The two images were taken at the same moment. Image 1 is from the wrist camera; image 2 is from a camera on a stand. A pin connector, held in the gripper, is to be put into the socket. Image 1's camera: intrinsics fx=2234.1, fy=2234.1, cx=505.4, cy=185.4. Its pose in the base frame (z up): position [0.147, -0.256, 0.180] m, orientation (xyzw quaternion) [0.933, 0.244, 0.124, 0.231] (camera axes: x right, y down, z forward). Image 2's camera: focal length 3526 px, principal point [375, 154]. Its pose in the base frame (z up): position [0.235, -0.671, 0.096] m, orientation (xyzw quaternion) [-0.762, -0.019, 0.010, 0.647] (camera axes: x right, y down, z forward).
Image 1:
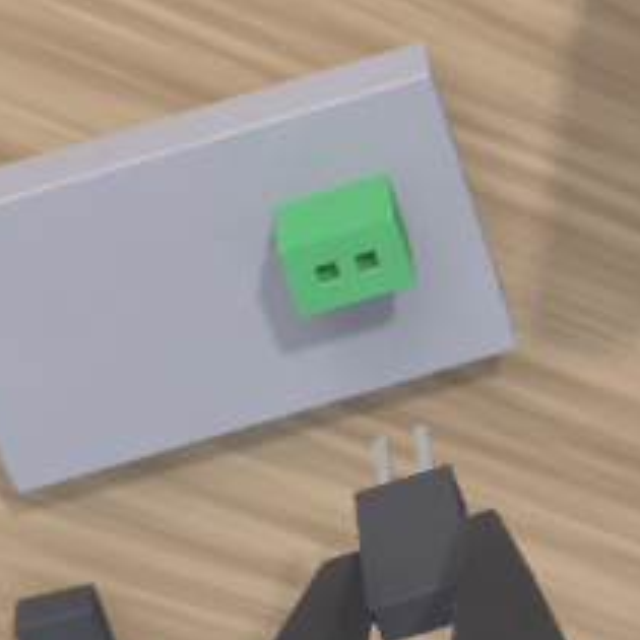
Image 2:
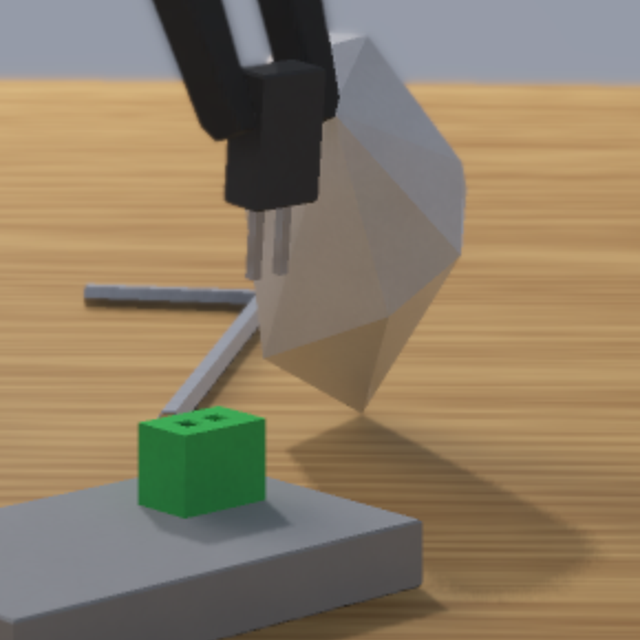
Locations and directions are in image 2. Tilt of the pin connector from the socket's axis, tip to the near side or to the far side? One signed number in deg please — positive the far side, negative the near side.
4

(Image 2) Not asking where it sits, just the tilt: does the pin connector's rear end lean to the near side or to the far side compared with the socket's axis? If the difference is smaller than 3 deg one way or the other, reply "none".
near side

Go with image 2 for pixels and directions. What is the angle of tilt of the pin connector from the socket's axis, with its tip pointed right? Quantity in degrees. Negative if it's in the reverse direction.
-3

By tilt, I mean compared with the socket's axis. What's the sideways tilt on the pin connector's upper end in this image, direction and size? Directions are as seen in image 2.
Right, 3°

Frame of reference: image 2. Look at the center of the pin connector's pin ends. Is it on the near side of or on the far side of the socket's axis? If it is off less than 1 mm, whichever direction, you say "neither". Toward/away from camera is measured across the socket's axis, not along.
near side

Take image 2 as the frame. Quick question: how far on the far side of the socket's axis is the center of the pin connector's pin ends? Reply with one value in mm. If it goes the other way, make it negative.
-4.9
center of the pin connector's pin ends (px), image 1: [400, 436]
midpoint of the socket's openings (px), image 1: [347, 268]
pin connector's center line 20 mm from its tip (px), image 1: [426, 611]
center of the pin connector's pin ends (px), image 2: [266, 276]
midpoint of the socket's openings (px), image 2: [202, 420]
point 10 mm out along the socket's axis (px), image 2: [202, 319]
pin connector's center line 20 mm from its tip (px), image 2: [278, 69]
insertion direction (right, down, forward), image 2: [-0.01, 0.99, 0.16]
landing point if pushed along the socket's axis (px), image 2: [265, 432]
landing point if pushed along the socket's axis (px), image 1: [387, 335]

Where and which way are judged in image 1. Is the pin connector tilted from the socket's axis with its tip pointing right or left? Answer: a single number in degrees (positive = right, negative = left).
-1
